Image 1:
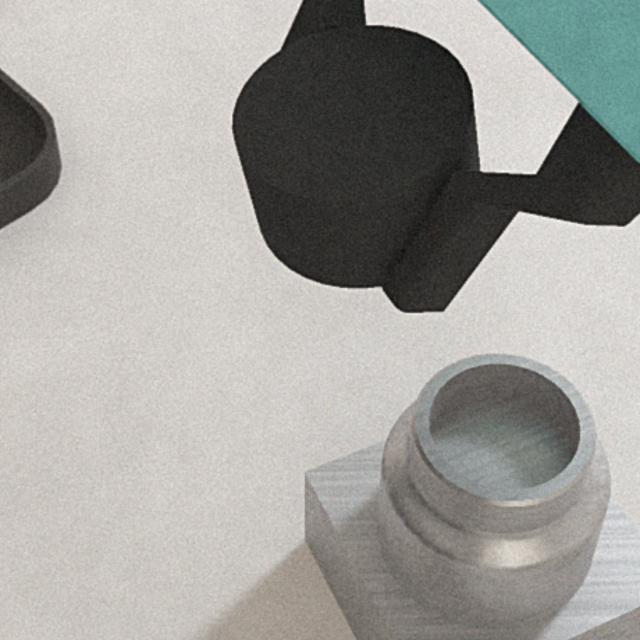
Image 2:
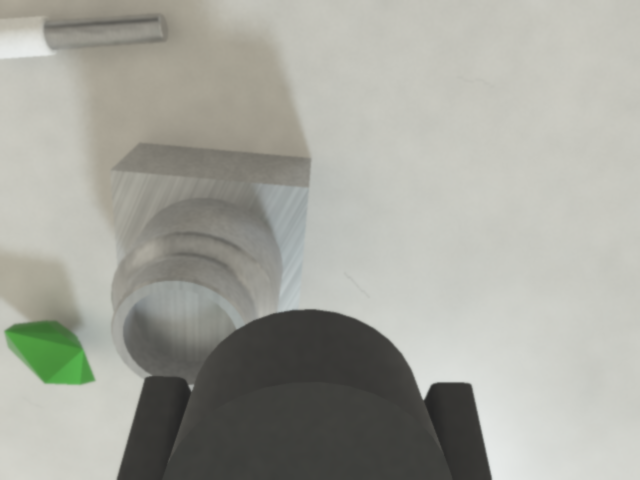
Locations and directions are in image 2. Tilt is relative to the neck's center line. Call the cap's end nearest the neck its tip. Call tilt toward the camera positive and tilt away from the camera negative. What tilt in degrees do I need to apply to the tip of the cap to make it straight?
+10°

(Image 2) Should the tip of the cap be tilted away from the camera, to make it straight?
No

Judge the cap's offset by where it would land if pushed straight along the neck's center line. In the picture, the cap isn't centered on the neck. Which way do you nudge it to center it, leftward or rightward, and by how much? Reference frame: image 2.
Leftward, 28.9 mm

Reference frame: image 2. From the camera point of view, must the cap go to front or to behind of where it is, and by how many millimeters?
To behind, 19.5 mm

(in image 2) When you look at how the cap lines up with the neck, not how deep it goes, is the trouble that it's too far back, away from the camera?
No
